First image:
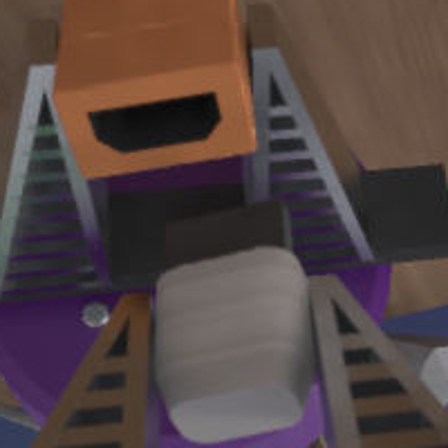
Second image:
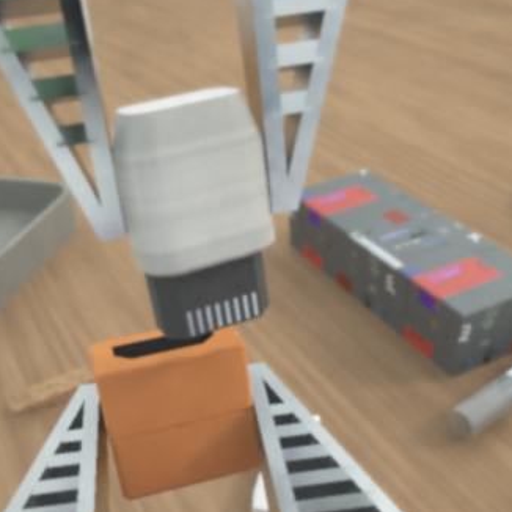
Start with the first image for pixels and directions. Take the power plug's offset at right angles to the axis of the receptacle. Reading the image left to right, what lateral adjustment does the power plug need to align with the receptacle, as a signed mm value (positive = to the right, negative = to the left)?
-9.5 mm

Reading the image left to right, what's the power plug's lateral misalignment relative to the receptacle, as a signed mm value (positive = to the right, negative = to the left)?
+9.5 mm

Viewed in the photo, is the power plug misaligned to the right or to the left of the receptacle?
Right

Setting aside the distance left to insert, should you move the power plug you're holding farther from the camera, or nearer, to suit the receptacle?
Nearer

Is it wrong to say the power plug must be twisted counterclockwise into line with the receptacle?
Yes

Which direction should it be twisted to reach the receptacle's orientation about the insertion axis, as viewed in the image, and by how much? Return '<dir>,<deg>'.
clockwise,8

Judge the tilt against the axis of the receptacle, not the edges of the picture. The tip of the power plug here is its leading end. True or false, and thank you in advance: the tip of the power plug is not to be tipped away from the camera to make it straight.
False
